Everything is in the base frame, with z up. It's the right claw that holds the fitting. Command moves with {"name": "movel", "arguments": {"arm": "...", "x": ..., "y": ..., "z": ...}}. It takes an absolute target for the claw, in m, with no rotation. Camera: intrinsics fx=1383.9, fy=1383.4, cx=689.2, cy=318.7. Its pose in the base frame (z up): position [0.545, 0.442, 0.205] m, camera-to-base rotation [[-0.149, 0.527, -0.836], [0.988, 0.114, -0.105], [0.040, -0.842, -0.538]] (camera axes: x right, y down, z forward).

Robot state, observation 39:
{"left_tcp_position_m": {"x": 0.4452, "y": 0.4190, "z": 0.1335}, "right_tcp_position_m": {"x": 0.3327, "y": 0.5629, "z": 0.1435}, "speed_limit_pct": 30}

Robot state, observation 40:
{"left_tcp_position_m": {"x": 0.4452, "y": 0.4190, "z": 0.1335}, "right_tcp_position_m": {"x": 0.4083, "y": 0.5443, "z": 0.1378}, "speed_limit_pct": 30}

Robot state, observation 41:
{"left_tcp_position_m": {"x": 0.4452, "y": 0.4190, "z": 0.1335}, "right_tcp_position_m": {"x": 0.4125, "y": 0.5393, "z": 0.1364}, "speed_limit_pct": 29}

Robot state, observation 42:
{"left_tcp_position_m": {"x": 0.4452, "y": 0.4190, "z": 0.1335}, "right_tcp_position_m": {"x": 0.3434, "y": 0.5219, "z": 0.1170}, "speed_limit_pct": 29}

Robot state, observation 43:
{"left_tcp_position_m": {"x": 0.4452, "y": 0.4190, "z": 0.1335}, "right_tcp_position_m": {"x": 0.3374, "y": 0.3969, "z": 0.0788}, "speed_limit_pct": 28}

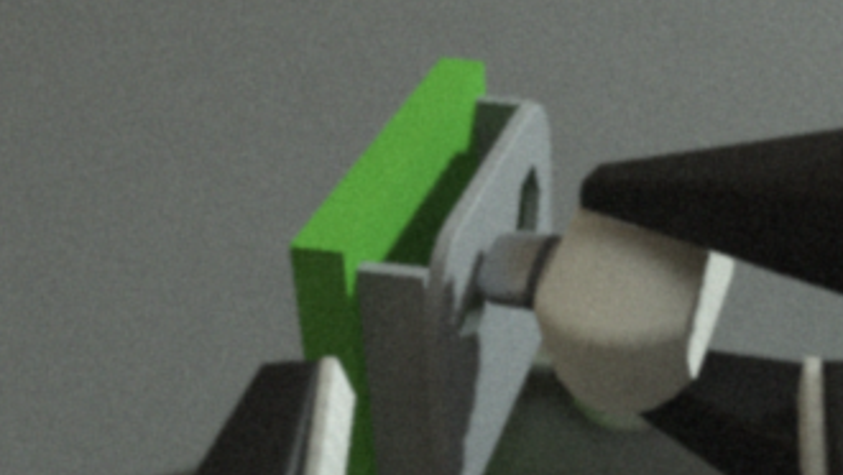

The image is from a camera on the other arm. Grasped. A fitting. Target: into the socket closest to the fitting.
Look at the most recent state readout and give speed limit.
28%
